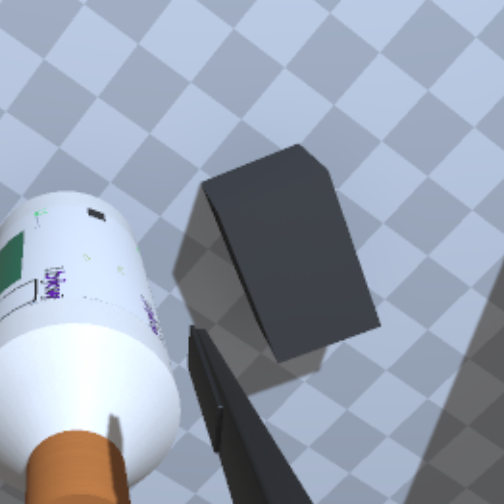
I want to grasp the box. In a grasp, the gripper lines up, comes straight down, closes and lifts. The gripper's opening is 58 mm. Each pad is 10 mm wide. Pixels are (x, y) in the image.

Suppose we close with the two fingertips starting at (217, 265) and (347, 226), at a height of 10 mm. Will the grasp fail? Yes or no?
No
